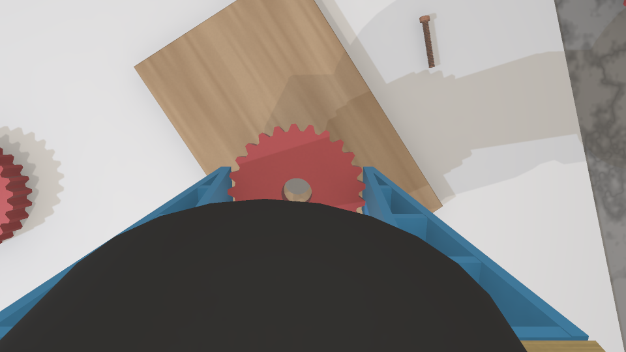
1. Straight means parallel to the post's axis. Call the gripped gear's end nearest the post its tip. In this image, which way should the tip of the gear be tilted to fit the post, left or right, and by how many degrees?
Left, 3 degrees

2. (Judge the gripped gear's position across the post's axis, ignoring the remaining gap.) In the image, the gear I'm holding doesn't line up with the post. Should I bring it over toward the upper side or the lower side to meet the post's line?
upper

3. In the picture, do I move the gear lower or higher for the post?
Move it higher in the picture.
